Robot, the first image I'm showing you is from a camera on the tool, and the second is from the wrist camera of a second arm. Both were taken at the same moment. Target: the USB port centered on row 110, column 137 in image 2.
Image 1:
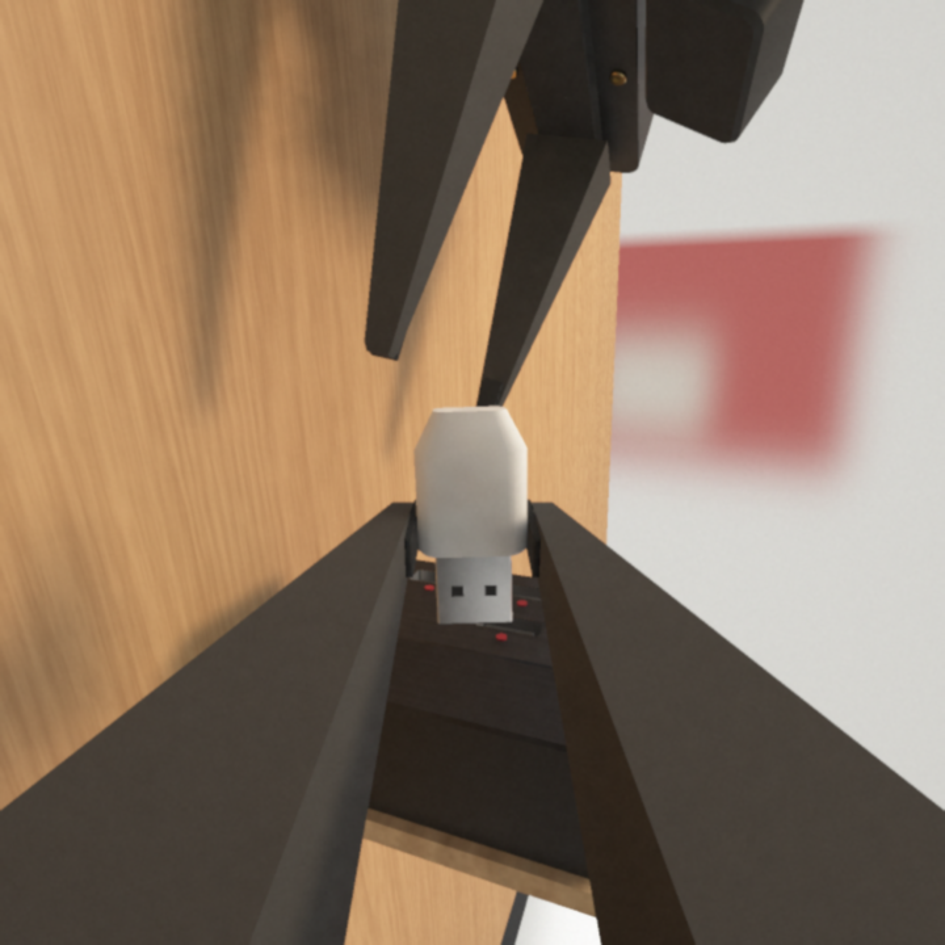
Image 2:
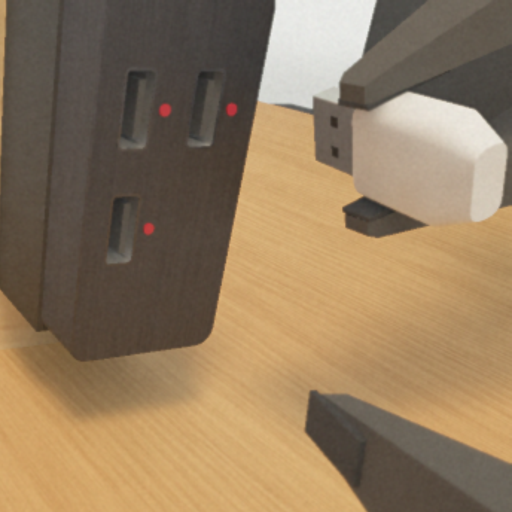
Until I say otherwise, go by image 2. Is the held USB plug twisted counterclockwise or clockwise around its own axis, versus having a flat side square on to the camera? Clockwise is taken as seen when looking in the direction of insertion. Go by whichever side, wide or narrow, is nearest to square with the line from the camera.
Counterclockwise

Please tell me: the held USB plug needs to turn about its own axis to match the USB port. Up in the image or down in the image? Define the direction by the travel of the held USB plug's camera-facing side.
Up

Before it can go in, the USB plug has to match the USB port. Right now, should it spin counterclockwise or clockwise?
clockwise

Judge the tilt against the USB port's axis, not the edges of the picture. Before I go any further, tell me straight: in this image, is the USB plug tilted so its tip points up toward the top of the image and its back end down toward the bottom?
Yes

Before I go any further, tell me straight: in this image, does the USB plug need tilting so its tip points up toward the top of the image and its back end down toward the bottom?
No

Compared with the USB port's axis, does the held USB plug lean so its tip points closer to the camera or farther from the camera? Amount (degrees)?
Farther, 2°

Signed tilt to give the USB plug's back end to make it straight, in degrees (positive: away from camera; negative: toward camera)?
+2°

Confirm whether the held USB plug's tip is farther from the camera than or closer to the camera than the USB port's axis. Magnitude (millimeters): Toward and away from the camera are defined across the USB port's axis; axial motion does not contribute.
Farther, 30.4 mm

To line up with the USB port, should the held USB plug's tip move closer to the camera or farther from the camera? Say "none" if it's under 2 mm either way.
Closer
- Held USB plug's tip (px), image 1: (475, 617)
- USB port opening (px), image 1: (529, 592)
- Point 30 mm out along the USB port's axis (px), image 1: (530, 458)
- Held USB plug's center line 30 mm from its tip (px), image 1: (469, 437)
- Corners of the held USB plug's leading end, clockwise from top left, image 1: (439, 612), (510, 610), (512, 623), (437, 624)
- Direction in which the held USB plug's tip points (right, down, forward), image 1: [0.03, 0.97, 0.23]
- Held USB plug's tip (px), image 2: (323, 124)
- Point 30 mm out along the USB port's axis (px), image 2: (243, 151)
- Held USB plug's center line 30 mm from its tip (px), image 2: (463, 174)
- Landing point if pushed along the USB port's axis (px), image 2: (284, 112)
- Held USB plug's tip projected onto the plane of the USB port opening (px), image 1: (475, 674)

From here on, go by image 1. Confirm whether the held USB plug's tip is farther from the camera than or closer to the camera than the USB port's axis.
Closer

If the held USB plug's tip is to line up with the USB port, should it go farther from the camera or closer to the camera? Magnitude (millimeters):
Farther, 29.6 mm
